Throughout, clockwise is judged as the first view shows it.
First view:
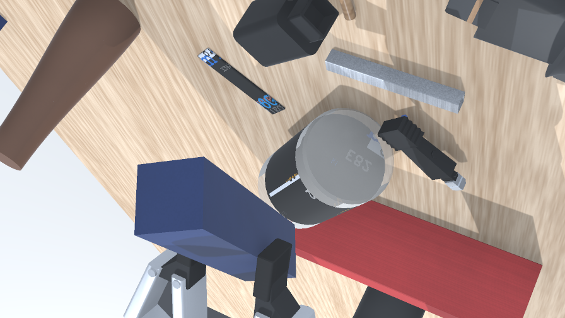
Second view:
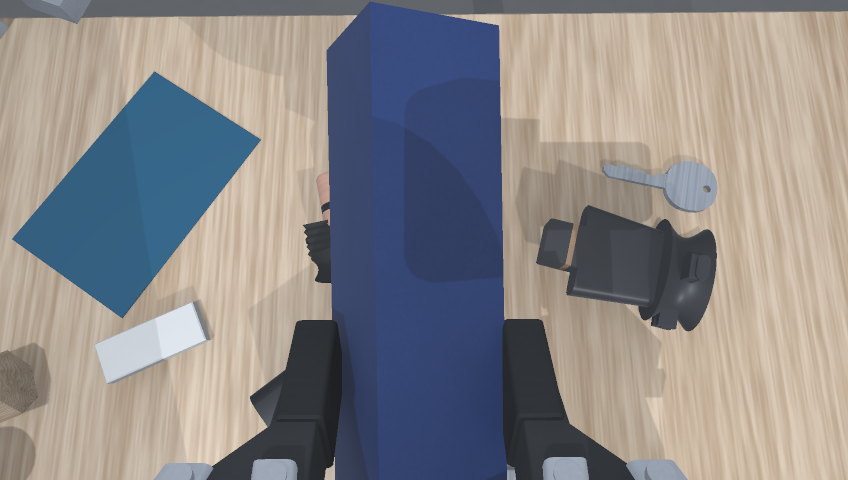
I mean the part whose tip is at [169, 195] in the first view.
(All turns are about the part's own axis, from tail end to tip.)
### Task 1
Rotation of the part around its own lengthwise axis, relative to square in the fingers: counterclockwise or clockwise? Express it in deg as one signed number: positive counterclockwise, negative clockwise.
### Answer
25.7
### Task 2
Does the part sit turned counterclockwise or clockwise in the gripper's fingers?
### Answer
counterclockwise
